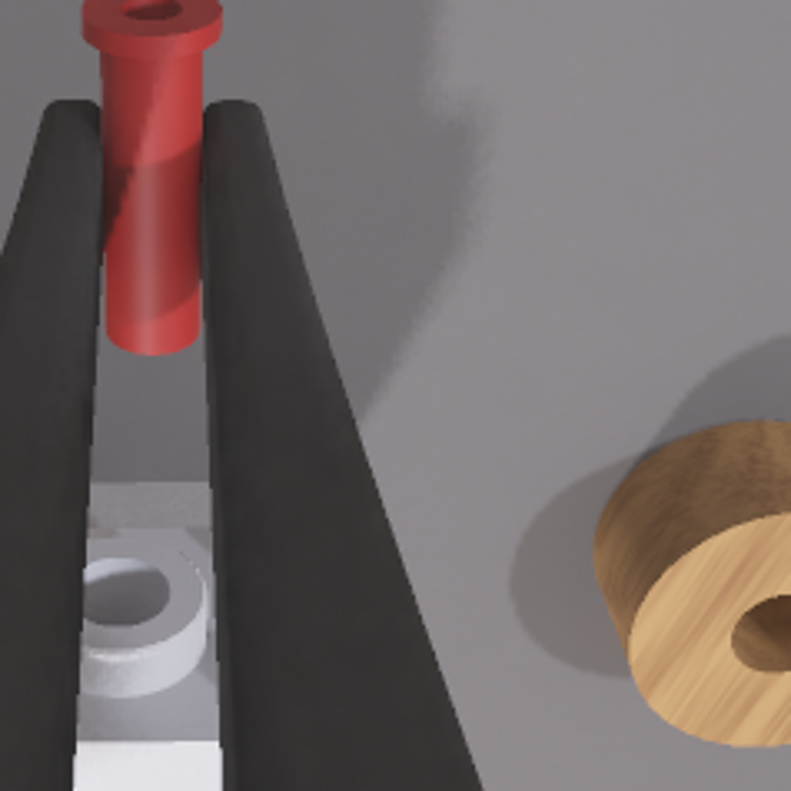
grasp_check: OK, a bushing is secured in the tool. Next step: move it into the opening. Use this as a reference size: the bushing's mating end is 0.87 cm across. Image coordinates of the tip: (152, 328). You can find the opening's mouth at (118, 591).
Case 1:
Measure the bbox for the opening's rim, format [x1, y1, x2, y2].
[66, 557, 170, 626]

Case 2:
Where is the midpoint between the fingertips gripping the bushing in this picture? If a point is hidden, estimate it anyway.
(152, 160)

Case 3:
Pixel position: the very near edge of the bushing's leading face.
(153, 355)

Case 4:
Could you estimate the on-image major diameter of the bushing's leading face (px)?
94 px

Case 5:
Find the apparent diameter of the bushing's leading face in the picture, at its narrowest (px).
51 px

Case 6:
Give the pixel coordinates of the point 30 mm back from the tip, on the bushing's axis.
(151, 26)

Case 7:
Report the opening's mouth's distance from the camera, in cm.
18.7 cm

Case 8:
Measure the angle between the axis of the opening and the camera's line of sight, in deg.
49°

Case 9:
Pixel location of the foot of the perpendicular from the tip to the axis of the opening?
(116, 317)

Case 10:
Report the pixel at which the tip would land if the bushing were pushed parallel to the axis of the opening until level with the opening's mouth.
(152, 604)

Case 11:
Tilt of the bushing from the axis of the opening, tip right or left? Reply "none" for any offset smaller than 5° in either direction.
none

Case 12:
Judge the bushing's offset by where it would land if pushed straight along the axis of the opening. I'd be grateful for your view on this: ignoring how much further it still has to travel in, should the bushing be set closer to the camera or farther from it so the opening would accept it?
farther
